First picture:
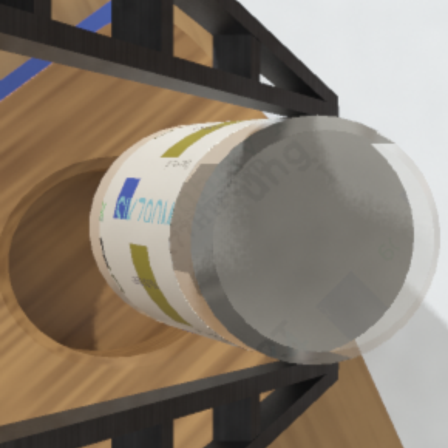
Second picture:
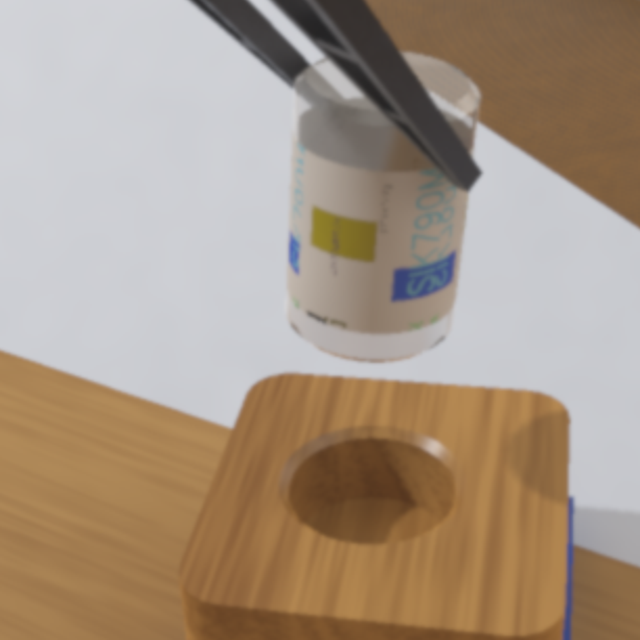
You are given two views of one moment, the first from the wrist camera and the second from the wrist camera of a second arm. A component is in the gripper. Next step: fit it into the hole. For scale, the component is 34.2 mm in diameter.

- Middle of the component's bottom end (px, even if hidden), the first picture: (202, 226)
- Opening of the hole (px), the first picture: (124, 262)
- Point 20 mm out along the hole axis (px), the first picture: (149, 264)
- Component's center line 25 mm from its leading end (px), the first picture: (257, 232)
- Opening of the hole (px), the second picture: (371, 481)
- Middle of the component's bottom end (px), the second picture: (368, 321)
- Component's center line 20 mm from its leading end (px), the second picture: (375, 235)
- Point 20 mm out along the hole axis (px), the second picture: (370, 405)
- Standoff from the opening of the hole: 35.2 mm
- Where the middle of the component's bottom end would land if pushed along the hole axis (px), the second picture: (370, 457)
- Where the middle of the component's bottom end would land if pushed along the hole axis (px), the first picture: (153, 227)
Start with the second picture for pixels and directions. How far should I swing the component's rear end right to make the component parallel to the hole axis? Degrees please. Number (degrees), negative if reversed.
-5
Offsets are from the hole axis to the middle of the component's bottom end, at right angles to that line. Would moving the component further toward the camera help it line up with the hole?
Yes
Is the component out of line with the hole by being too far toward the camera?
No
